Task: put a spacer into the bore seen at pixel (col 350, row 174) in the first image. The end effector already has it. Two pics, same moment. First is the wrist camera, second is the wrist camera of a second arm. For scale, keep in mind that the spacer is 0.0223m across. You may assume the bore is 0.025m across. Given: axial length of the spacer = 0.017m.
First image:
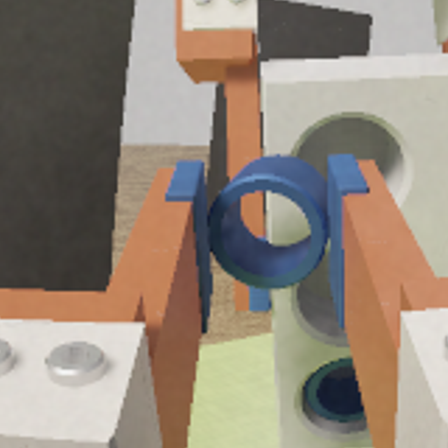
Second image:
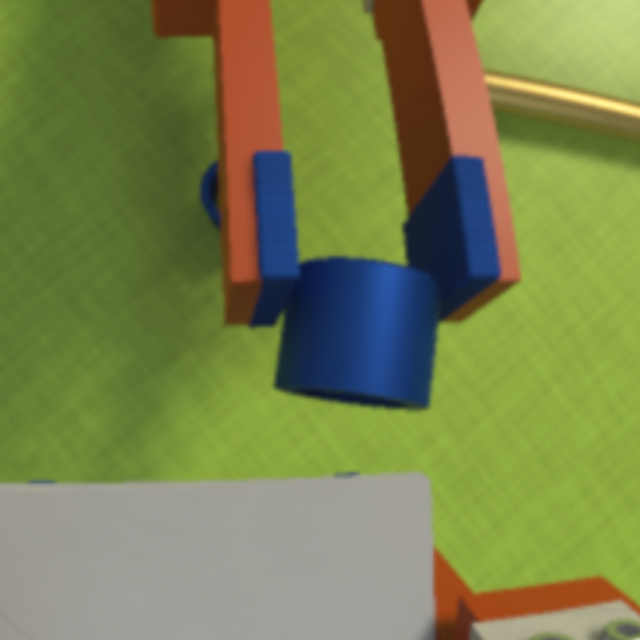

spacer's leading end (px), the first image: [279, 207]
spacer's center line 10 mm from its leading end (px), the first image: [271, 222]
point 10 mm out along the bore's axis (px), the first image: [356, 189]
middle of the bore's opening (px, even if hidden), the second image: [242, 483]
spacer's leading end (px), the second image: [350, 398]
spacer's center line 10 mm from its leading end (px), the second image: [359, 328]
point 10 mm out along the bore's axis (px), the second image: [239, 408]
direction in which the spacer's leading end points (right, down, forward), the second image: [-0.15, 0.98, -0.11]
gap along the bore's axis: 11.2 mm
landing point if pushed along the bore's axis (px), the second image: [354, 479]
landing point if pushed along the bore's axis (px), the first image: [278, 189]
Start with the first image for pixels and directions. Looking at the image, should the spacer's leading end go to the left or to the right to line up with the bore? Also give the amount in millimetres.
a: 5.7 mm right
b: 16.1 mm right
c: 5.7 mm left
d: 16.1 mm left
b
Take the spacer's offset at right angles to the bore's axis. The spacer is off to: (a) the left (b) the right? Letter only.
a
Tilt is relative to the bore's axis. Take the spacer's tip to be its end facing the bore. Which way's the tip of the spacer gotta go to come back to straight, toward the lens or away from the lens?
Toward
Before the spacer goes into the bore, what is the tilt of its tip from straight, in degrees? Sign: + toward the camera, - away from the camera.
-7°
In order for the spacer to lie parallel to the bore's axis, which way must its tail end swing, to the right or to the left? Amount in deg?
9° right
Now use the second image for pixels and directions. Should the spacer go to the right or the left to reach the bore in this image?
The left
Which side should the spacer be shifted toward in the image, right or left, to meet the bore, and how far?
Left, 15.3 mm
